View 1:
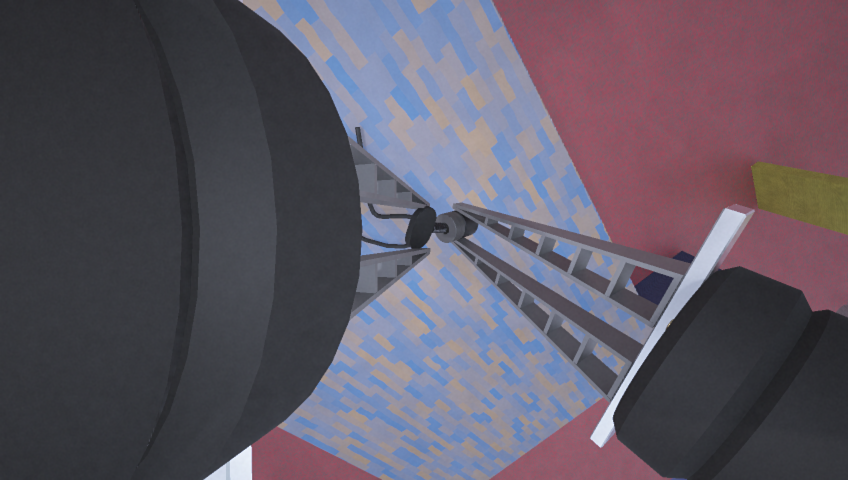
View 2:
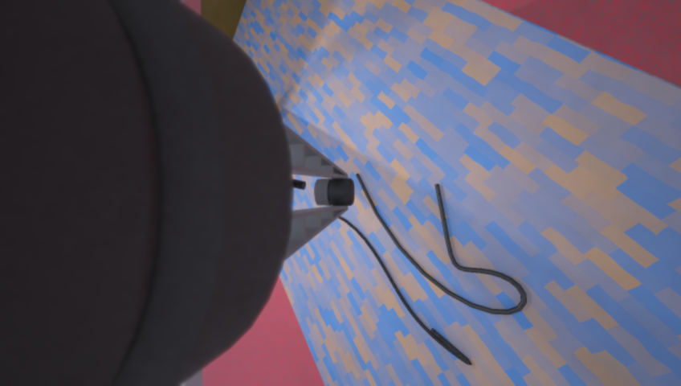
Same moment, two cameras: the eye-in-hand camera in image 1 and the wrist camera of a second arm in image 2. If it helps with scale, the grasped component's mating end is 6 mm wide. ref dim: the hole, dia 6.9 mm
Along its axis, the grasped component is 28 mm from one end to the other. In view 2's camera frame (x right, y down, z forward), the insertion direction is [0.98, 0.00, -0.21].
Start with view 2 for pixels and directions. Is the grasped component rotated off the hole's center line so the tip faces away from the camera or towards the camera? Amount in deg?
0°
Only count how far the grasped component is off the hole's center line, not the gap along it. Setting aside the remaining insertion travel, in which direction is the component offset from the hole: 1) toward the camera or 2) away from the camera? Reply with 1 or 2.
1
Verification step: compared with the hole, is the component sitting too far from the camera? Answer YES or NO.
NO
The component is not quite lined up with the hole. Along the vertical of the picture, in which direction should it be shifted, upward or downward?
Downward
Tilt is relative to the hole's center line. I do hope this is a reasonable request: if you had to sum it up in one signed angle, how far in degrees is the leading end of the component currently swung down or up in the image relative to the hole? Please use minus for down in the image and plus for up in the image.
-12°
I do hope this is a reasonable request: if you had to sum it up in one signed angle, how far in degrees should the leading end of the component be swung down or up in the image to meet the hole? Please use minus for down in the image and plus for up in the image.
+12°
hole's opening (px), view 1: (444, 228)
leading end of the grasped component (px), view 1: (442, 227)
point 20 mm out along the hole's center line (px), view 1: (421, 235)
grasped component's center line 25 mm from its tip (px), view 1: (414, 227)
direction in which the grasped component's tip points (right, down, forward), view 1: [0.64, -0.03, 0.76]
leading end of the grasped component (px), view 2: (304, 185)
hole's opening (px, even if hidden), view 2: (318, 192)
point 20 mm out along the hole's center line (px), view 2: (290, 192)
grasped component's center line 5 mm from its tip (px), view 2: (297, 184)
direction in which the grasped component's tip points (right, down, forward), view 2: [0.95, 0.21, -0.21]
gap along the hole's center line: 8 mm
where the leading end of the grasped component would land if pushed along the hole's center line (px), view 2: (315, 185)
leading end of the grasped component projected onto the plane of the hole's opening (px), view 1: (451, 225)
